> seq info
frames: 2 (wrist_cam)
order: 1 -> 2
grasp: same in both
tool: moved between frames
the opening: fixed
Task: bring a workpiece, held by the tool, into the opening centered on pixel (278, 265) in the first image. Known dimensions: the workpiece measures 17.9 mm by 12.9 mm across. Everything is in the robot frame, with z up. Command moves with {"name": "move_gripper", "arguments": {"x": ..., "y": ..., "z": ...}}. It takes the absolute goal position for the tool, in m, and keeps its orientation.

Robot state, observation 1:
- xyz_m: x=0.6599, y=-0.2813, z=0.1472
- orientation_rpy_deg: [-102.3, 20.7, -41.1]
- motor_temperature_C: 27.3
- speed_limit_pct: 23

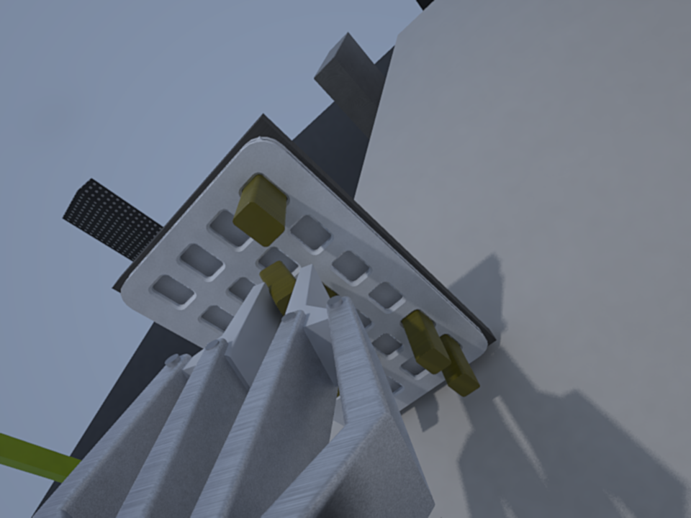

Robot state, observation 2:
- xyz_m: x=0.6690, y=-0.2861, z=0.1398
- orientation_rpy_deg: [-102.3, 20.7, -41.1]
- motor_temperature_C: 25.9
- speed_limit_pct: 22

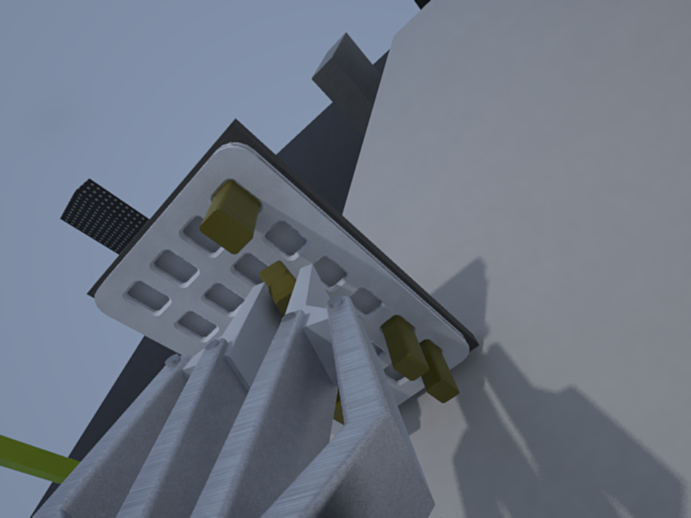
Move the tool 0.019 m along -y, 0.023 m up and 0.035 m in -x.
{"name": "move_gripper", "arguments": {"x": 0.6340, "y": -0.3051, "z": 0.1628}}
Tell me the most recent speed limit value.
22%
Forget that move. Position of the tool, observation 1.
x=0.6599, y=-0.2813, z=0.1472
